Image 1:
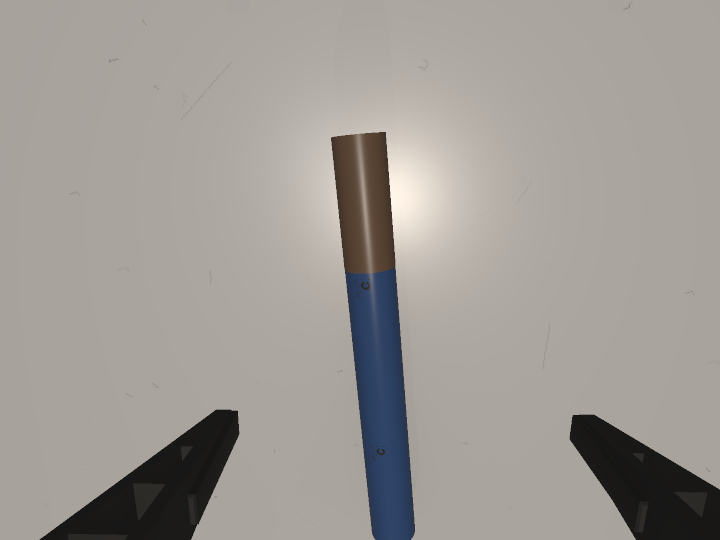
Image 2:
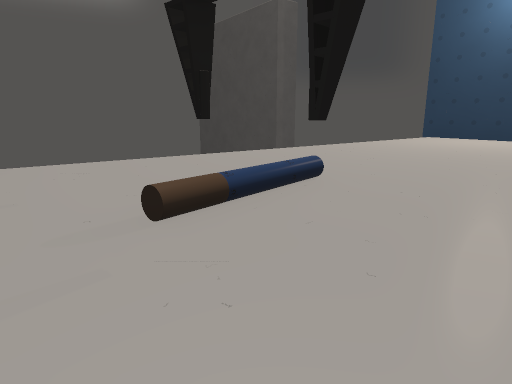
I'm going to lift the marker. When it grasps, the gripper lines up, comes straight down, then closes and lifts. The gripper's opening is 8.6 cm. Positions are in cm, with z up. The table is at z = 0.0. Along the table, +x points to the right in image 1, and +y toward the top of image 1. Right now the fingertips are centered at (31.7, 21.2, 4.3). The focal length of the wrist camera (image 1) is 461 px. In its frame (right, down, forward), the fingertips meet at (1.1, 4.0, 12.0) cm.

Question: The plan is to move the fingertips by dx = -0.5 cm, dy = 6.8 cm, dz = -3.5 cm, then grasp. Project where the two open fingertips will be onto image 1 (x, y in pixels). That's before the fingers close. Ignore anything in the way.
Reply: (238, 154) and (527, 155)

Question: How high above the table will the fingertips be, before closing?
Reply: 0.7 cm

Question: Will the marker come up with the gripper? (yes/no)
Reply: yes

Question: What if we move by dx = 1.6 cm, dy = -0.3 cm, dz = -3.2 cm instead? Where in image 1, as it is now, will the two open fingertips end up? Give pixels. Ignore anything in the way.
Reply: (315, 375) and (577, 378)

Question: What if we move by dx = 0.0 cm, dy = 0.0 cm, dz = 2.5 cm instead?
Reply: (207, 488) and (620, 494)
